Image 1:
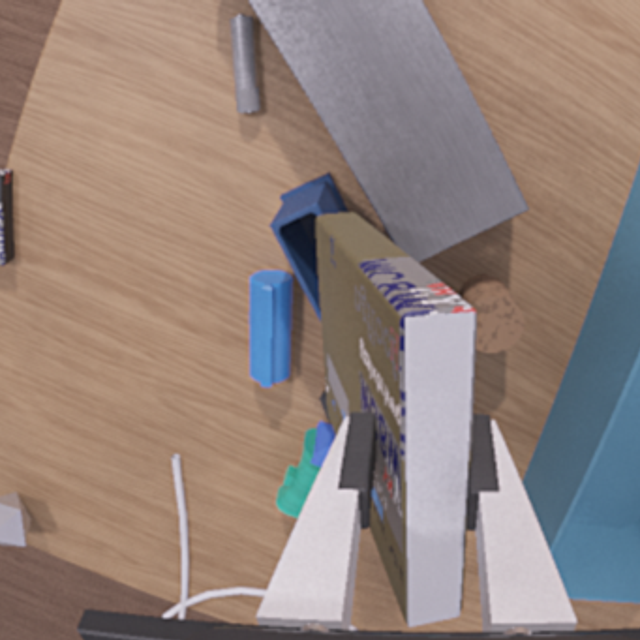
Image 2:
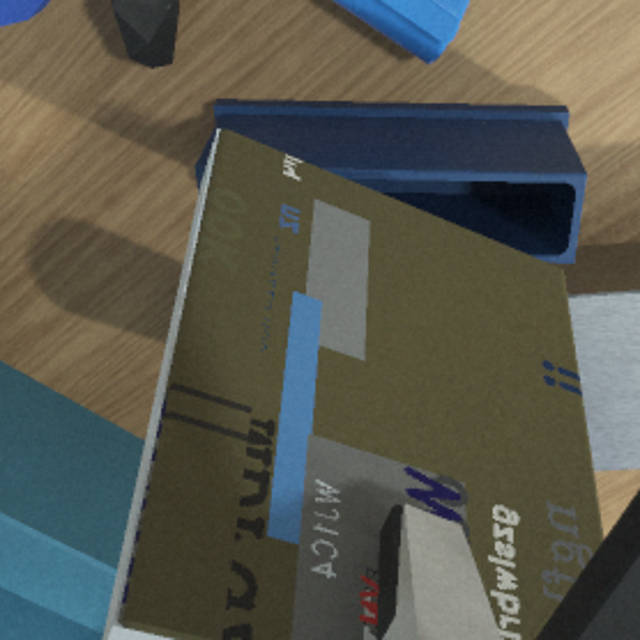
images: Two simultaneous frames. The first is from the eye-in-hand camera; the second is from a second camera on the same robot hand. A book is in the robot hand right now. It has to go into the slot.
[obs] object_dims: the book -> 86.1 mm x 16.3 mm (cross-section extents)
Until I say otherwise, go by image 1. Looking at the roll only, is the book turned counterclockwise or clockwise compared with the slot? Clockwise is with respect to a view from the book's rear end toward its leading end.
clockwise

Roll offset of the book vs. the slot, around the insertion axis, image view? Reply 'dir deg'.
cw 23

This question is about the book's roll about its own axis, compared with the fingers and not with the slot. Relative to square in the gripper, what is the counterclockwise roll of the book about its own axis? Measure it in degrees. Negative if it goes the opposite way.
1

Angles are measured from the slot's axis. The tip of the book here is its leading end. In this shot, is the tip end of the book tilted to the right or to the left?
It's tilted to the left.

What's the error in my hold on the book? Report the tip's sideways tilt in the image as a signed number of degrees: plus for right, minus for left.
-12°

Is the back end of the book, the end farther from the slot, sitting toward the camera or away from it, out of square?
Toward the camera
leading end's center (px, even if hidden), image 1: (341, 318)
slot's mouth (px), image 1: (341, 310)
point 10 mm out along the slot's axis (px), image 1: (340, 320)
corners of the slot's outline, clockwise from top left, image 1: (275, 228), (314, 210), (401, 385), (366, 398)
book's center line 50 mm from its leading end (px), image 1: (366, 365)
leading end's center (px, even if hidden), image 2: (390, 231)
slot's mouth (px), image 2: (390, 216)
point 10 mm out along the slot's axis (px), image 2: (390, 232)
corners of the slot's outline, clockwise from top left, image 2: (204, 175), (577, 183), (567, 255), (212, 249)
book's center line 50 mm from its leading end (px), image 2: (388, 378)
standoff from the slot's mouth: 8.7 mm
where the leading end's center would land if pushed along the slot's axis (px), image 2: (390, 217)
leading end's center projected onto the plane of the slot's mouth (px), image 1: (342, 310)
